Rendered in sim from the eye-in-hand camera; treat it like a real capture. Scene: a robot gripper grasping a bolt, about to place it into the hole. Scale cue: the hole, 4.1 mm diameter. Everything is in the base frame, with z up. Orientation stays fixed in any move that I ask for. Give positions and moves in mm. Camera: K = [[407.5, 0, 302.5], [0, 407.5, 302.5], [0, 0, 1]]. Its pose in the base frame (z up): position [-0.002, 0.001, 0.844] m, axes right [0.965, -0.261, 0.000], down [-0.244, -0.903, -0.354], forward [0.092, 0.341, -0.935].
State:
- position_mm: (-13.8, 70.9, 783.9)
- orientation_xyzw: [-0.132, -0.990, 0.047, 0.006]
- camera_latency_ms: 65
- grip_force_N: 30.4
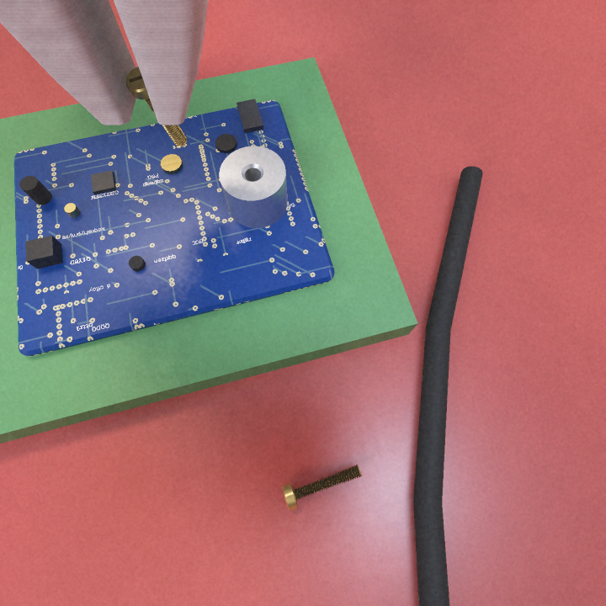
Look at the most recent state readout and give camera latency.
65 ms
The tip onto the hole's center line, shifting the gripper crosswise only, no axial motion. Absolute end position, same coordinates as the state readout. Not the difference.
(0.5, 66.0, 783.9)
